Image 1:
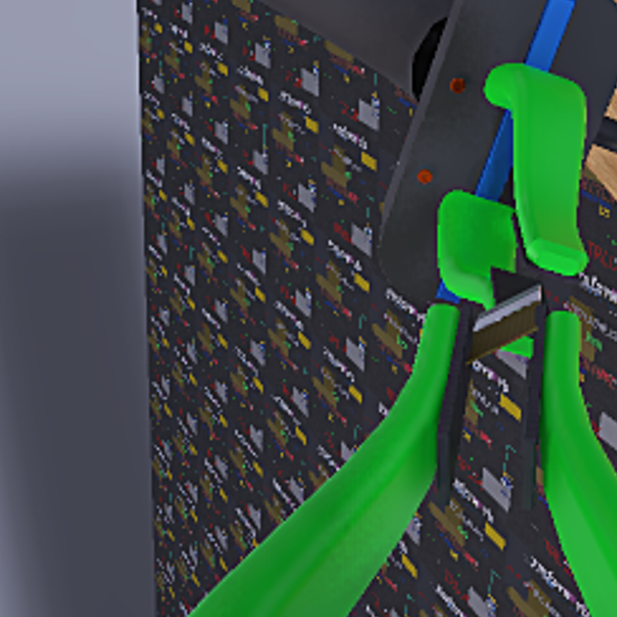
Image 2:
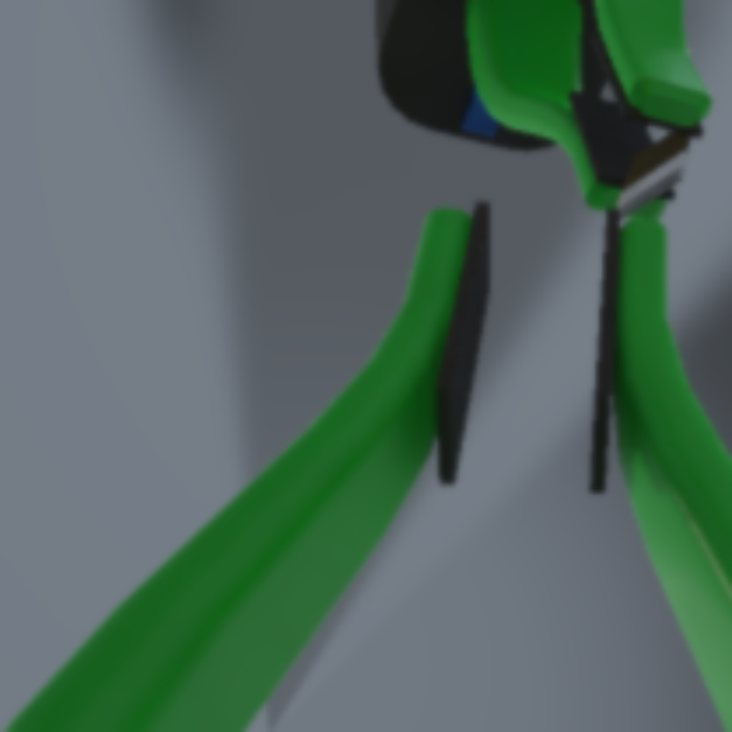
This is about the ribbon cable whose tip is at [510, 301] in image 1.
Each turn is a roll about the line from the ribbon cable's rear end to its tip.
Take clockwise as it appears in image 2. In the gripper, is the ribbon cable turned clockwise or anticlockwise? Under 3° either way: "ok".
Clockwise
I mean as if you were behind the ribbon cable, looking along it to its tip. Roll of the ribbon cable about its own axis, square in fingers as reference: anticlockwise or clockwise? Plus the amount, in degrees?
31° anticlockwise
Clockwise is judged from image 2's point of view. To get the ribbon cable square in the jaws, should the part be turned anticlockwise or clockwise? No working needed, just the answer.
Anticlockwise
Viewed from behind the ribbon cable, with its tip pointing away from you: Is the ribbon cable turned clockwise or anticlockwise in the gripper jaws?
Anticlockwise
